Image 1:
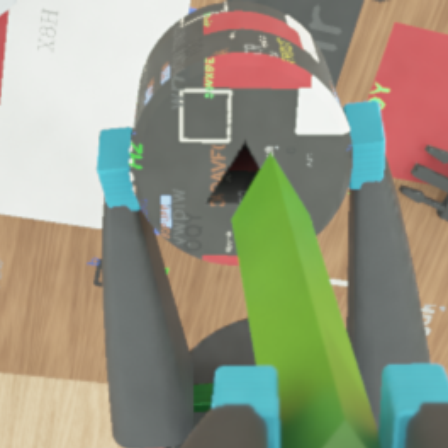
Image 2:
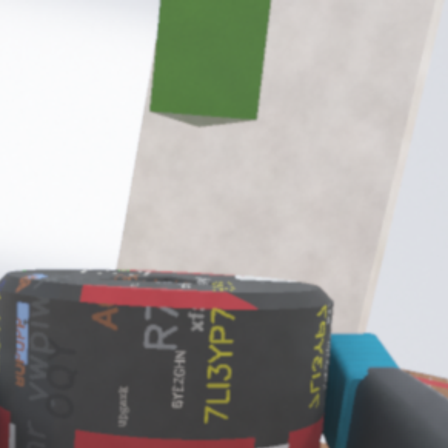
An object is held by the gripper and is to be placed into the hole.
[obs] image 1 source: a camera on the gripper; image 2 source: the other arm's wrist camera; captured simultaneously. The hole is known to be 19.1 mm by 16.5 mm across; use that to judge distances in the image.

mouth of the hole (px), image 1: (243, 184)
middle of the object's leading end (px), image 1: (270, 195)
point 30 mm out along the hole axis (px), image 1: (249, 243)
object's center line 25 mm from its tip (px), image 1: (284, 253)
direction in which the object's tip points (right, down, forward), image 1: [-0.08, -0.64, 0.77]
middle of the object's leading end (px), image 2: (201, 120)
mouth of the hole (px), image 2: (163, 279)
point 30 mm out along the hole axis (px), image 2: (174, 87)
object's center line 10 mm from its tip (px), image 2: (208, 57)
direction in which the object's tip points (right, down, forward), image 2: [-0.09, 0.98, 0.18]
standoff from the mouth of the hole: 27 mm
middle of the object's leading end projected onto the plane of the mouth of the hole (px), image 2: (191, 277)
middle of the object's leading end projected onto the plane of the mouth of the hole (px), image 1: (262, 146)

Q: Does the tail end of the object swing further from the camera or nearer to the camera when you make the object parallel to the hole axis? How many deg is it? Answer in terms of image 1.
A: 0.5° nearer

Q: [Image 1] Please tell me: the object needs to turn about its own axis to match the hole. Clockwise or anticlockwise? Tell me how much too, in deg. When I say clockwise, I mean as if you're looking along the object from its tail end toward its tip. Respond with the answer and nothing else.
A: 3.3° clockwise

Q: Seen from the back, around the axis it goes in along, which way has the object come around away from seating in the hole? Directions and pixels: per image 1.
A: Counterclockwise

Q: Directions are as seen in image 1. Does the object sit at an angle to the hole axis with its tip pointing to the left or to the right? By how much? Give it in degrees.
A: 2.6° left

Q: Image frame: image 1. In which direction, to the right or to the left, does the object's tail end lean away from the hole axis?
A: right

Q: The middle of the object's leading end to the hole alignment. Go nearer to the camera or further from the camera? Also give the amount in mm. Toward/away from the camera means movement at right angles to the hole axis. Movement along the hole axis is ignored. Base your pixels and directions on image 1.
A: 9 mm further

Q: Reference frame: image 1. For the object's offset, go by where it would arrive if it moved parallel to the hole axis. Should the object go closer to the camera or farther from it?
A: Farther

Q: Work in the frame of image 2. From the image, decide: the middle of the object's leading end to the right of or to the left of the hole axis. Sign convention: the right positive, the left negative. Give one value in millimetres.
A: 5

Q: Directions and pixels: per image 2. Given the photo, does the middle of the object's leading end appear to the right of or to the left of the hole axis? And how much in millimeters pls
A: 5 mm right
